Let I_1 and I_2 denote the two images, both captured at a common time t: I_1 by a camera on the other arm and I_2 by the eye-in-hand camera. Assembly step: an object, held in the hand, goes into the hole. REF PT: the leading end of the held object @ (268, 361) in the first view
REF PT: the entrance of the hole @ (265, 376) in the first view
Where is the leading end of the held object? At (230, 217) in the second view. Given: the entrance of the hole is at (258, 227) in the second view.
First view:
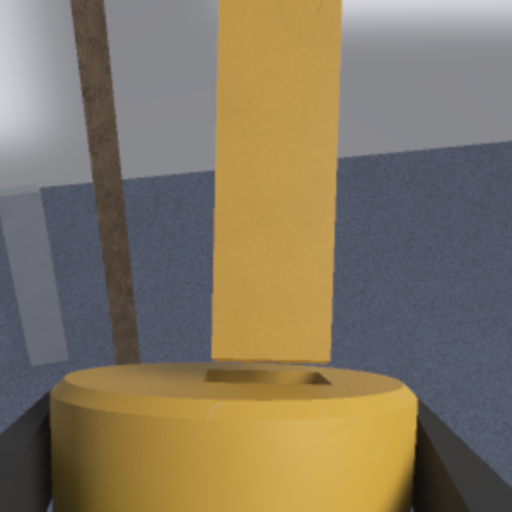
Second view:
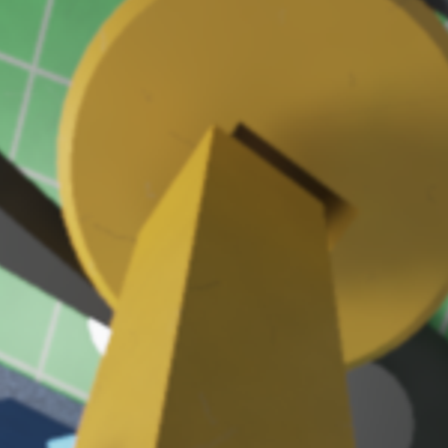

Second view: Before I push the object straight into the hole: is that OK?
Not yet. Swing the object's back end 2.8° left, pivoting on its tip. Move the object 4.5 mm right and 1.5 mm away from the camera. Then guide it straight in.
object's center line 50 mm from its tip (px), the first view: (275, 84)
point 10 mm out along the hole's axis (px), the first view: (266, 324)
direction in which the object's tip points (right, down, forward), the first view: [-0.02, 1.00, 0.08]
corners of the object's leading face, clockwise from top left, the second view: (215, 127), (317, 203), (245, 298), (145, 230)
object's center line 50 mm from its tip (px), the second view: (217, 354)
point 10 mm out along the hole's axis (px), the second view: (254, 246)
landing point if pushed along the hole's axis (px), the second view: (232, 210)
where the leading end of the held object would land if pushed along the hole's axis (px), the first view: (267, 379)
